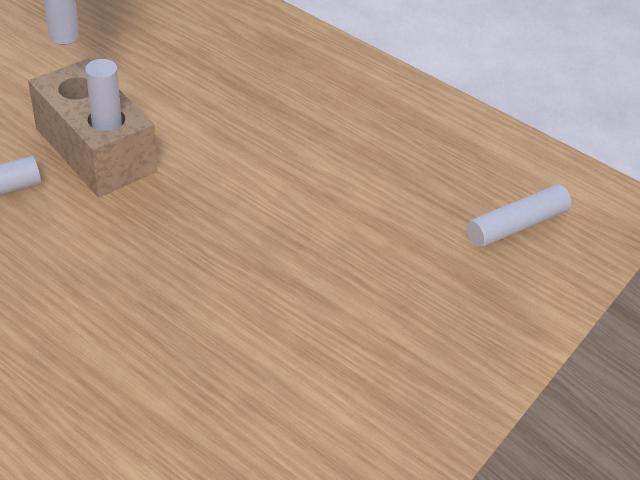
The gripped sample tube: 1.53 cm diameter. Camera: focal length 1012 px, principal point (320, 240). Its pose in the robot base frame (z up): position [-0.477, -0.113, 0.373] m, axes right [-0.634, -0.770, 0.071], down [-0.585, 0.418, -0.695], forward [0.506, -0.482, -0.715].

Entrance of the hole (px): (76, 88)
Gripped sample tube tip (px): (64, 36)
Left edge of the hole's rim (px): (58, 90)
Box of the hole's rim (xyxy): [58, 77, 94, 99]
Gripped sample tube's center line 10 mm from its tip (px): (62, 20)
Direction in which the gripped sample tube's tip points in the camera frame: [-0.09, 0.66, 0.75]
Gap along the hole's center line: 31.9 mm
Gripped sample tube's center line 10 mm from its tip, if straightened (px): (61, 19)
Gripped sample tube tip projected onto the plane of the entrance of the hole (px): (70, 86)
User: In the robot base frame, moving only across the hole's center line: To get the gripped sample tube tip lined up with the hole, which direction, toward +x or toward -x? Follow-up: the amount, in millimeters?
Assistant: -x, 3.2 mm
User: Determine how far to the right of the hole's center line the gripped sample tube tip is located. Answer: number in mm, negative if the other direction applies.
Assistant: -3.0
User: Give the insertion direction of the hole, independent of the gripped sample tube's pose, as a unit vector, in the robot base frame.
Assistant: [0.00, 0.00, -1.00]
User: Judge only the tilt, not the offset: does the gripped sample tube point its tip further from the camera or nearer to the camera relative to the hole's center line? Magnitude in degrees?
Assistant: Further, 3 deg
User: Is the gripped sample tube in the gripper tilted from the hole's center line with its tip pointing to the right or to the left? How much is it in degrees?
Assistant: 0 deg
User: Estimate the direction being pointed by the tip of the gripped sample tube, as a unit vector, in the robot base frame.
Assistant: [0.05, -0.02, -1.00]
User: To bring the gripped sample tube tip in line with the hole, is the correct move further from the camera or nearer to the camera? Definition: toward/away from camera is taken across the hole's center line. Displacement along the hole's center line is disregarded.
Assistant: Nearer
